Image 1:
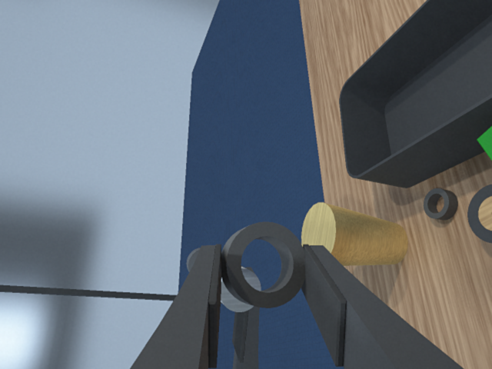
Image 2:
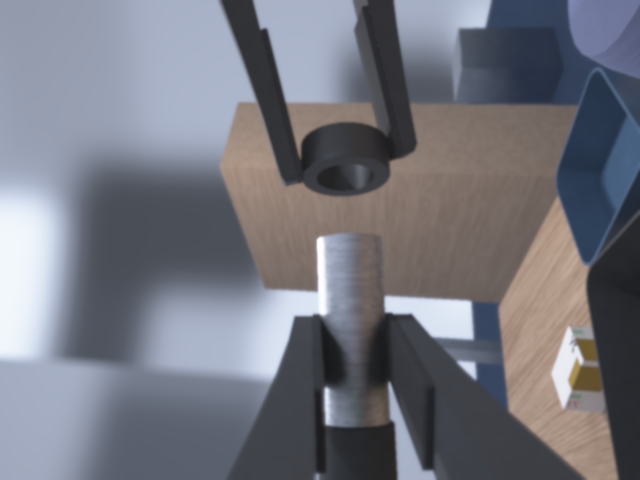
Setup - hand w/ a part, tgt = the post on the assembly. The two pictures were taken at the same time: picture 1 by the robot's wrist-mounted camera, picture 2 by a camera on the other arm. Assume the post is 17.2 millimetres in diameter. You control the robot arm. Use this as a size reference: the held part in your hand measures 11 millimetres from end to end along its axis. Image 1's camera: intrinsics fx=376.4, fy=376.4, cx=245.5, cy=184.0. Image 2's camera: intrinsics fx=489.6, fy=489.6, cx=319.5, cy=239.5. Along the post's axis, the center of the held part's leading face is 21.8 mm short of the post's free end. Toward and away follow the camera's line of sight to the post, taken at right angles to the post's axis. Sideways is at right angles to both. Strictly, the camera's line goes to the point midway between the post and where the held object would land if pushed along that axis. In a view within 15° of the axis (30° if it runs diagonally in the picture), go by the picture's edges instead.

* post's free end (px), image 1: (240, 290)
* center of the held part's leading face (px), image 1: (257, 264)
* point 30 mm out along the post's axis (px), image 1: (264, 306)
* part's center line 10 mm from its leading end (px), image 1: (266, 263)
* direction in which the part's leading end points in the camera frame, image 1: [-0.27, 0.23, 0.94]
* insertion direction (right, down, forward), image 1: [-0.27, 0.09, 0.96]
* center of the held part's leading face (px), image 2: (345, 178)
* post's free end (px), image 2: (349, 239)
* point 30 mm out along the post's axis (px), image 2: (346, 136)
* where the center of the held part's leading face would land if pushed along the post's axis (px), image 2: (347, 248)
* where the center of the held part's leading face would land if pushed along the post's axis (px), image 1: (241, 258)
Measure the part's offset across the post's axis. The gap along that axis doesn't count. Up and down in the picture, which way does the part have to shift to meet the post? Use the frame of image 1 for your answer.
Down
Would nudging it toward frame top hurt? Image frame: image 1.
Yes
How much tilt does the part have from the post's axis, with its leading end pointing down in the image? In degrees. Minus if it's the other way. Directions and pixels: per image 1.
7
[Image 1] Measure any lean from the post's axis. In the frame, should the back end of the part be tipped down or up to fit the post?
down
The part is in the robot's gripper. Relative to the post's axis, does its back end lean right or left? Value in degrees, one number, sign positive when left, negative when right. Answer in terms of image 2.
1
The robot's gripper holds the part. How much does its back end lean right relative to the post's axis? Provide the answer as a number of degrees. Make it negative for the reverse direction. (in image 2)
-1
